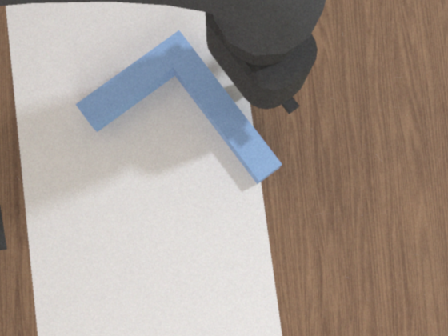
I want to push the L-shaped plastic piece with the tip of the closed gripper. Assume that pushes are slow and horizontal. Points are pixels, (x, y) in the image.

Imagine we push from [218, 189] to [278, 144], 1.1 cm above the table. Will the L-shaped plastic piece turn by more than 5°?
Yes.
